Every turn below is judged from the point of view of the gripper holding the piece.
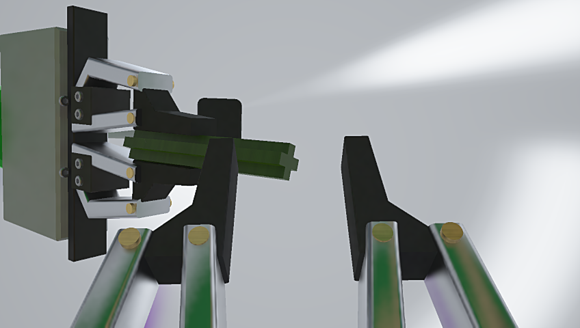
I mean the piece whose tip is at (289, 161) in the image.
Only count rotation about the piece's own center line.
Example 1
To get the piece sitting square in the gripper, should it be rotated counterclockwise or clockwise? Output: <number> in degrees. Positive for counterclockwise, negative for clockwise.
-16
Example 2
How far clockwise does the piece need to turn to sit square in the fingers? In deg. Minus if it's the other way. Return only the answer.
16
